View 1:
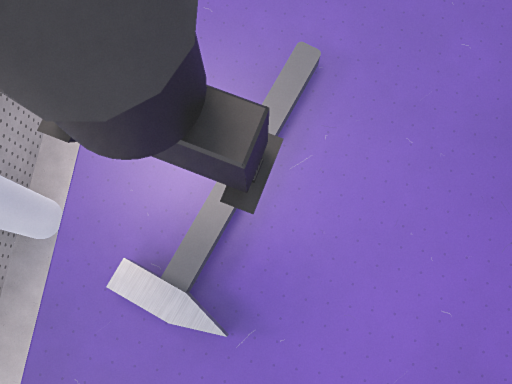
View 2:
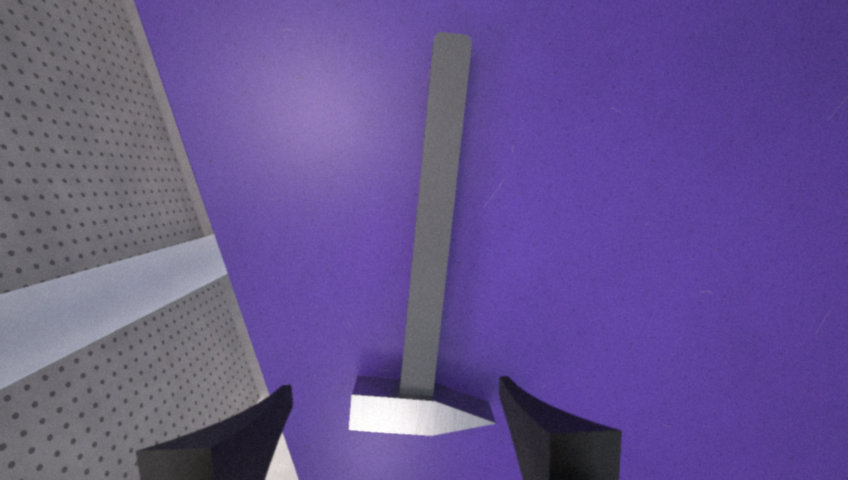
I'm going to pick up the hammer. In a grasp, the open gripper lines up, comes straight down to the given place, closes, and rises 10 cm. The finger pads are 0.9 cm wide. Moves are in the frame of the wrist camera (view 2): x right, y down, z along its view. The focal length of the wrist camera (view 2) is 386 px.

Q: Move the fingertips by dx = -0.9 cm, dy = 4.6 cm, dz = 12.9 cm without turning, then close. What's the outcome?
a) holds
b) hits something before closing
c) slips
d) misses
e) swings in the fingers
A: a

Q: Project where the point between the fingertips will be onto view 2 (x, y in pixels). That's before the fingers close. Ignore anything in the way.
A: (396, 384)

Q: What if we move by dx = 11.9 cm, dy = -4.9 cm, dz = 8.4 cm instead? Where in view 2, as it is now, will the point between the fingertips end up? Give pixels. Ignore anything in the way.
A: (600, 256)

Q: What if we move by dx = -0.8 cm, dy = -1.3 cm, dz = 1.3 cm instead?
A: (378, 348)

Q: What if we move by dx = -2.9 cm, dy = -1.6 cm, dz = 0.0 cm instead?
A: (322, 349)

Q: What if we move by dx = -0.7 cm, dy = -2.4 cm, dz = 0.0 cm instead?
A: (377, 328)

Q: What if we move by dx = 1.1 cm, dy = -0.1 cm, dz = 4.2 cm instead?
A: (424, 356)

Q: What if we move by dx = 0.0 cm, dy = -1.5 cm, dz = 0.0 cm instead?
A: (396, 353)

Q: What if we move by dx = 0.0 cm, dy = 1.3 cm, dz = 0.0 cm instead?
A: (396, 423)
